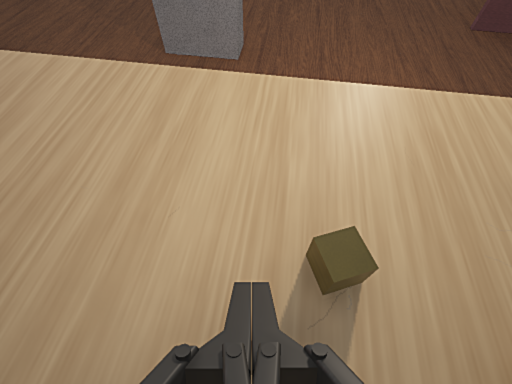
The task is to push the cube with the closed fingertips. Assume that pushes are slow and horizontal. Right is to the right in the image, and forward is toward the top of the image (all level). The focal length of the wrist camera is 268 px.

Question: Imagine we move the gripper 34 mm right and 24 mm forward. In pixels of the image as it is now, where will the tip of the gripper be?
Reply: [321, 251]

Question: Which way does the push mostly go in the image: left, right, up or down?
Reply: right

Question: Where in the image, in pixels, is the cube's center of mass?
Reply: [338, 260]

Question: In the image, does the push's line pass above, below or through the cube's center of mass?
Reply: Above it

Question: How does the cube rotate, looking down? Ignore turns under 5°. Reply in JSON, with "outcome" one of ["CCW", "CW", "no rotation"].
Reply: {"outcome": "CW"}
